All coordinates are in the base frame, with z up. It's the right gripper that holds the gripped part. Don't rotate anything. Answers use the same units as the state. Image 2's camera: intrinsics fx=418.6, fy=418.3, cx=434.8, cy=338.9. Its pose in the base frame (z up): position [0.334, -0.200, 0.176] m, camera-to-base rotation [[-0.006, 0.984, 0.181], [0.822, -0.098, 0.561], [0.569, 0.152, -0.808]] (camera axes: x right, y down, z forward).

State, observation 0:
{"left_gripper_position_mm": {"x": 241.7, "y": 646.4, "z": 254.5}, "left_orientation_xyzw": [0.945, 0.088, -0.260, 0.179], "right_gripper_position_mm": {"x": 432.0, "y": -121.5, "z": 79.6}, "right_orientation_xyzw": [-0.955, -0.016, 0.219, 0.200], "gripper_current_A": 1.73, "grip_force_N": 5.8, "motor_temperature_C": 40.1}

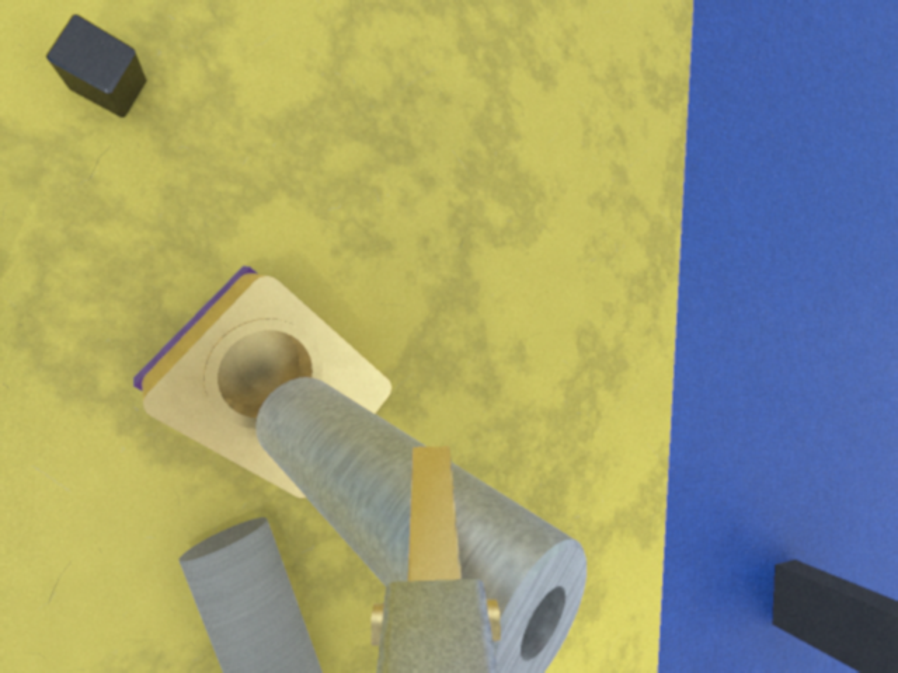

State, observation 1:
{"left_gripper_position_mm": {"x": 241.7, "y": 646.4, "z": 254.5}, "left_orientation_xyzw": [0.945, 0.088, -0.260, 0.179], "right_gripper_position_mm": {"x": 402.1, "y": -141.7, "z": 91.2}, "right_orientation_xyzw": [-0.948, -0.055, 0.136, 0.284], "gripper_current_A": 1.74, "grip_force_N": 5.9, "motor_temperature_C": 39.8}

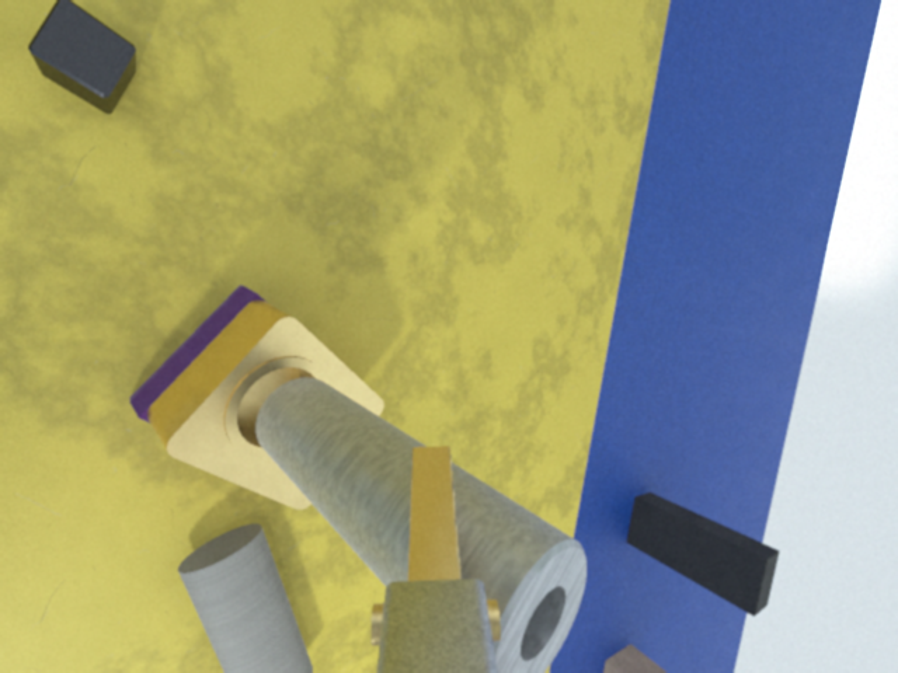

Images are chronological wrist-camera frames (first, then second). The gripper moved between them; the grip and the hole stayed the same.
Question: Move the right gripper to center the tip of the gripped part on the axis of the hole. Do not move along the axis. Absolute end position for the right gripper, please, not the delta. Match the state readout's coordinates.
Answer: {"x": 402.6, "y": -143.2, "z": 91.4}
